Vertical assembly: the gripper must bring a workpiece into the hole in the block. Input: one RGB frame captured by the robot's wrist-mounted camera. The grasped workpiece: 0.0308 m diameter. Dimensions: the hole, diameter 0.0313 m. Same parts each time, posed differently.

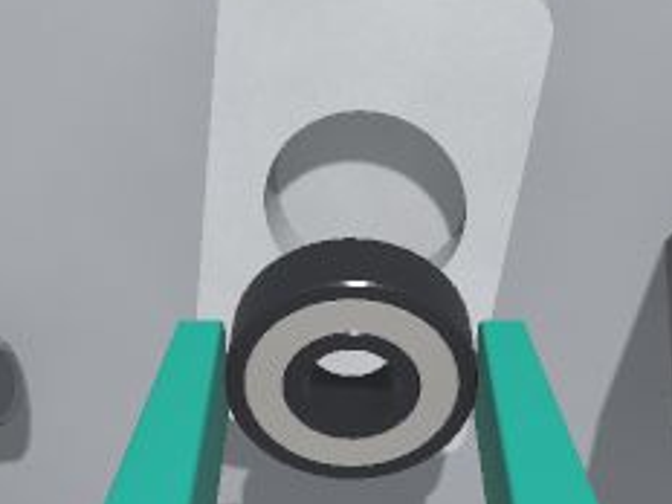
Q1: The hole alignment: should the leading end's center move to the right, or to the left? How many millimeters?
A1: Left, 4 mm
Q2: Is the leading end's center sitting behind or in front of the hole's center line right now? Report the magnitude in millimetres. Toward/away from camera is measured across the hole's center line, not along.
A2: Behind, 4 mm
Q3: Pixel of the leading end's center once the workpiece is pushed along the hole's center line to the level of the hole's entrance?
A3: [380, 235]

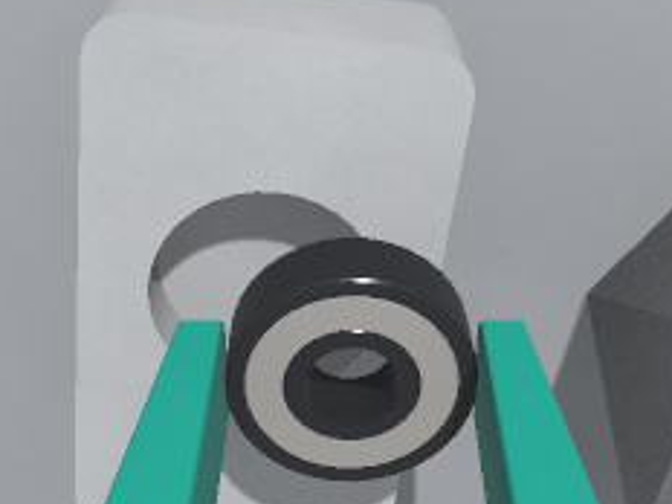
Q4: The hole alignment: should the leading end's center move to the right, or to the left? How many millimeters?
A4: Left, 11 mm
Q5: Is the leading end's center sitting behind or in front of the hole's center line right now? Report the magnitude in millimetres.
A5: Behind, 2 mm
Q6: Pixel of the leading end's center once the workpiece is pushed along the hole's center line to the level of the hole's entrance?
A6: [348, 312]

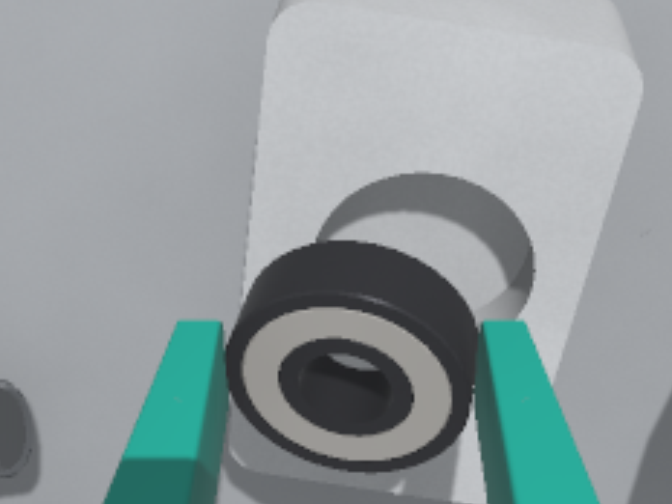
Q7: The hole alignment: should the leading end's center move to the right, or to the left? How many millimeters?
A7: Right, 8 mm
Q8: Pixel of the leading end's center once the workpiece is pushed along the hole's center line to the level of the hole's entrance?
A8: [367, 267]

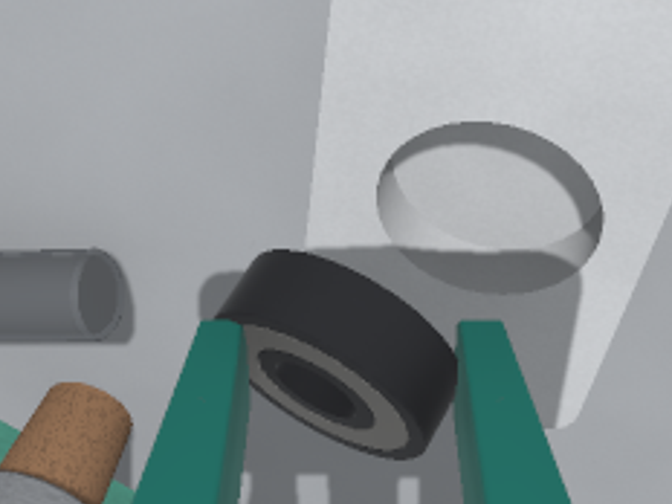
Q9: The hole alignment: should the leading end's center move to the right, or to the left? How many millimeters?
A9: Right, 13 mm
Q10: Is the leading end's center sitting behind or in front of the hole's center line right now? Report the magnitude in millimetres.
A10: Behind, 4 mm
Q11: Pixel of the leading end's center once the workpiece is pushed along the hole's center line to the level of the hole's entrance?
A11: [392, 210]

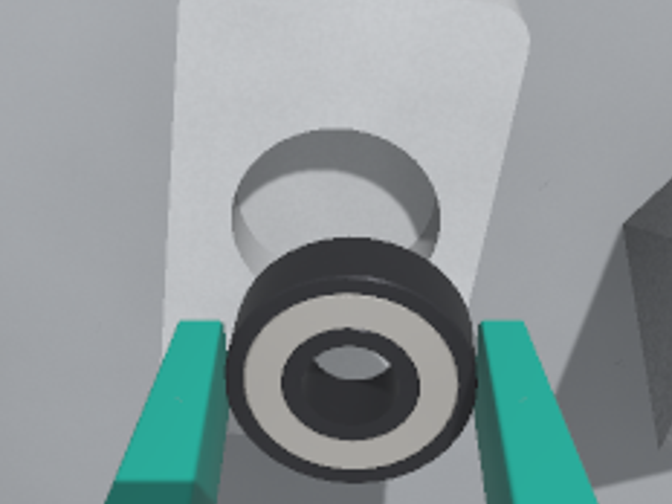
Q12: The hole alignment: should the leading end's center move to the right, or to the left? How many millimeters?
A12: Left, 3 mm
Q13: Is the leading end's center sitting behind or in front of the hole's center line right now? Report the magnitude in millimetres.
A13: Behind, 1 mm
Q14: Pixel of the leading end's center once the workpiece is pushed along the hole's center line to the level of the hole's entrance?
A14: [353, 231]

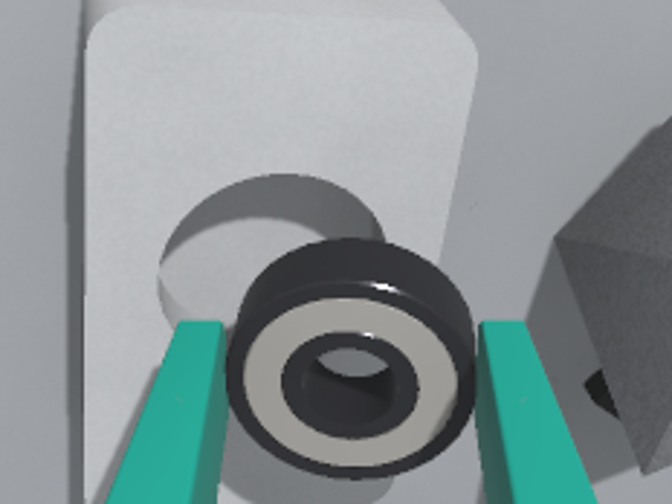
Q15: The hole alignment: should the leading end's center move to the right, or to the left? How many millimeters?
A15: Left, 7 mm
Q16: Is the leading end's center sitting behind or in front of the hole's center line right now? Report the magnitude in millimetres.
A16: Behind, 6 mm
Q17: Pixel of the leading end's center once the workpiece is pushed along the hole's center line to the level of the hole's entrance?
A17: [337, 293]

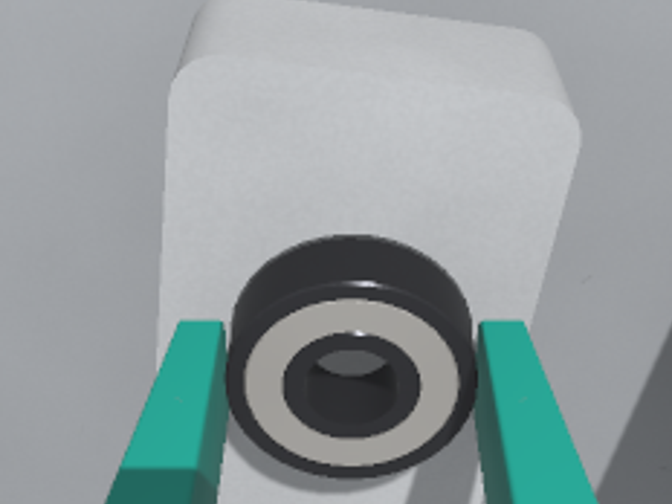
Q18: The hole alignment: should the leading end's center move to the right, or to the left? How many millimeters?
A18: 0 mm
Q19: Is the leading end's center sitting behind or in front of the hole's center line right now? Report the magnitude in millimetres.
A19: 0 mm
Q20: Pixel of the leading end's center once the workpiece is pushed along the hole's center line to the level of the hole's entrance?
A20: [351, 337]

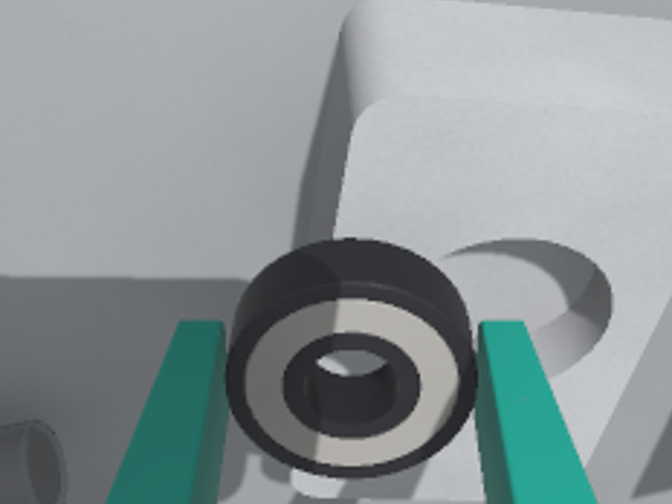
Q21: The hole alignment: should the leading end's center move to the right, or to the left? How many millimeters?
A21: Right, 20 mm
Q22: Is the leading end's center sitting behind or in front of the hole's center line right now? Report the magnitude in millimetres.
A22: In front, 8 mm
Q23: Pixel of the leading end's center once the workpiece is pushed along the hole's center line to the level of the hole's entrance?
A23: [348, 304]
